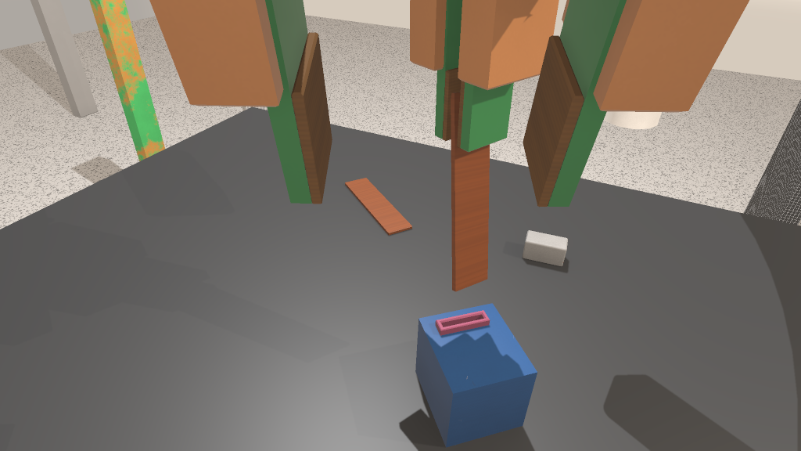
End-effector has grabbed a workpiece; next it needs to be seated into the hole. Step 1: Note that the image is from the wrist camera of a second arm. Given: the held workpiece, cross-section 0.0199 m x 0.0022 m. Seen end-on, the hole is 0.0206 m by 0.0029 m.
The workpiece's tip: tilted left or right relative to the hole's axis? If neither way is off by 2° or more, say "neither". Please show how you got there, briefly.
Tip at [470, 284]
50 mm back along its center line: [470, 173]
If it were straight, that would be at [483, 186]
The difference has a component of 15.0 px left
At about 2.53 px/mm, that's 15.0 / 2.53 = 5.9 mm
Its rear end leans asin(5.9 / 50) = 7° that way, so its tip points right
So: Right
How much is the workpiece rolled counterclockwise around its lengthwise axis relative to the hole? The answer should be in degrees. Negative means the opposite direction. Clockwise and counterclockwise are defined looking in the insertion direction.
20
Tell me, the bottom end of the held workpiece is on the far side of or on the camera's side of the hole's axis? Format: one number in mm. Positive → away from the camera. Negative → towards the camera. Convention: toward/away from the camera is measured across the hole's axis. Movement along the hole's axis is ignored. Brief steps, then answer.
Tip at [470, 284], hole at [462, 319]
Gap along the axis ≈ 21.3 mm
Pushed straight in, it lands at [465, 319]
Its miss has a component of 0.9 px away from the camera
Scale that way ≈ 1.53 px/mm
Offset = 0.9 / 1.53 = 0.6 mm
So: 0.6
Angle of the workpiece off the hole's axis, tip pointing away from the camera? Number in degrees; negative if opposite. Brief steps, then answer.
If it were straight, the workpiece would be seen about 49° from end-on
It's seen about 65° from end-on
Its rear end leans 65 - 49 = 16° away from the camera, so its tip points towards the camera
So: -16
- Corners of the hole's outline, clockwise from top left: [441, 321], [481, 313], [484, 317], [443, 326]
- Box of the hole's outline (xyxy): [441, 313, 484, 326]
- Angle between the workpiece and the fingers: 17°
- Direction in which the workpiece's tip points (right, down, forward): [0.04, 0.95, 0.30]
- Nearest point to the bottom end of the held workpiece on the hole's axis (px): [467, 285]
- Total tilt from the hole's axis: 17°
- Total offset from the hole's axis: 1.4 mm
